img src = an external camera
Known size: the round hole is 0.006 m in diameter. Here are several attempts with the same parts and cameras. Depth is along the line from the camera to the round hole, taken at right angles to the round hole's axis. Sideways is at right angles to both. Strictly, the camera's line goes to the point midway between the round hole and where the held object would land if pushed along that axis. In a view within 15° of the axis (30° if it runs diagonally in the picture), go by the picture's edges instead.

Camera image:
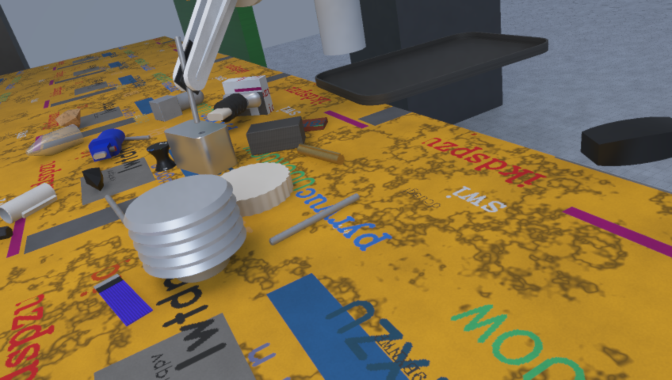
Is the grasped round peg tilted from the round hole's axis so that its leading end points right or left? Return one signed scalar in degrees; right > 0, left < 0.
-5
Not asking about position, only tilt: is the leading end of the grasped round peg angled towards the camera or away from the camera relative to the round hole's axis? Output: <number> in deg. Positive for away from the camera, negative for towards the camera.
-8
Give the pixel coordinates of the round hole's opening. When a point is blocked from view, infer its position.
(201, 132)

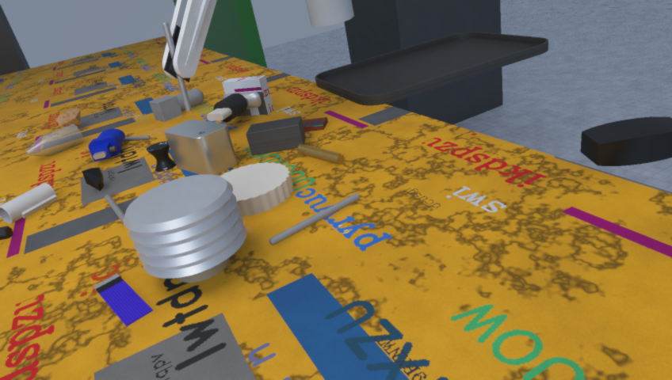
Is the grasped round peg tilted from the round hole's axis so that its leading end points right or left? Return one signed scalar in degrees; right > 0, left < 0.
-3
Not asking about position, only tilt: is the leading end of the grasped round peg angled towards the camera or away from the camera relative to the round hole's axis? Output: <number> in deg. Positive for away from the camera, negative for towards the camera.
-3
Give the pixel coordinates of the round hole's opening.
(201, 132)
